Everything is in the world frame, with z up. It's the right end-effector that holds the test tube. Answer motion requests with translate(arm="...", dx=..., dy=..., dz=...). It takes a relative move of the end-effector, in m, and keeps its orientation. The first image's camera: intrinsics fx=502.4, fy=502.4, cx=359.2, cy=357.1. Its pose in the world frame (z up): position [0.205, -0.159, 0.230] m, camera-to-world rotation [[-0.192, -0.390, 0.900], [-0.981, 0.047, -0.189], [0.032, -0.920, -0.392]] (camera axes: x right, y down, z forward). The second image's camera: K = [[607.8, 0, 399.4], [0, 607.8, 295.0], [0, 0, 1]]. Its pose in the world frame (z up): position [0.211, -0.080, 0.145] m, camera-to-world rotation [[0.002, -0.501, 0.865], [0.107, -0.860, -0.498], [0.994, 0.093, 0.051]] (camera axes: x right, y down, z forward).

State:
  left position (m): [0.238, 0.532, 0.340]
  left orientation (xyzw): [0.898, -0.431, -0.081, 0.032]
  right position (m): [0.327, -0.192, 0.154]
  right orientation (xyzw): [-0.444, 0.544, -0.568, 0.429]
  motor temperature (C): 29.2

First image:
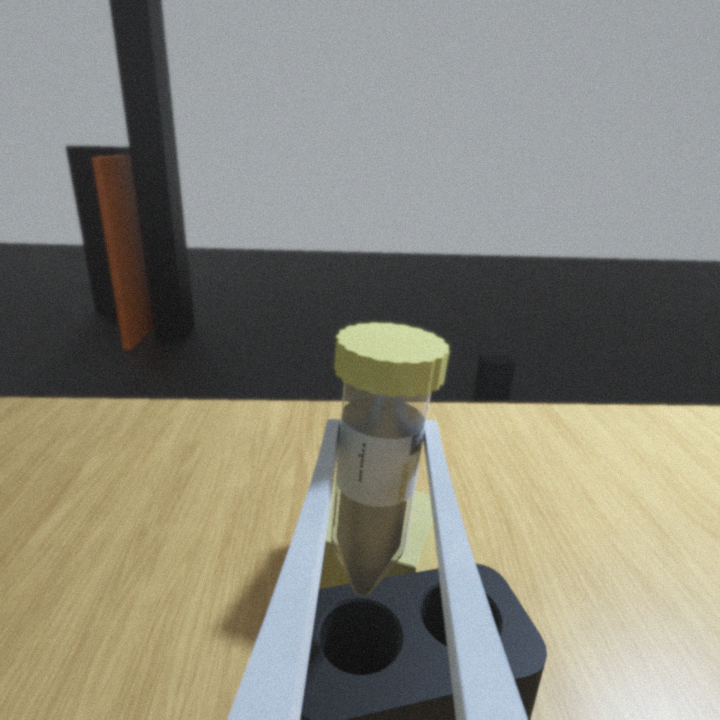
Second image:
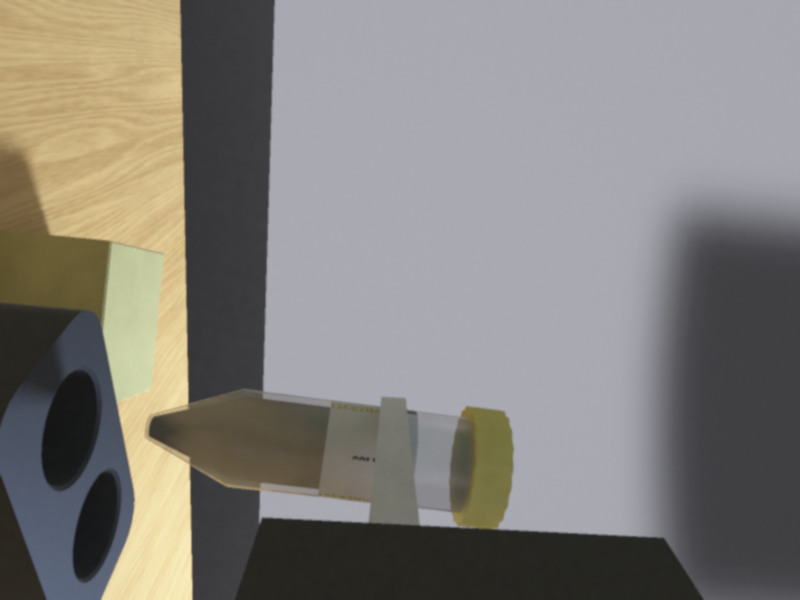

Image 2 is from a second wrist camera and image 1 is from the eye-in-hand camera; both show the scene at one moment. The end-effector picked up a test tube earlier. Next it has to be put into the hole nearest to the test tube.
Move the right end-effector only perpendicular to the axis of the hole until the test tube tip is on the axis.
translate(arm="right", dx=-0.003, dy=0.001, dz=0.000)
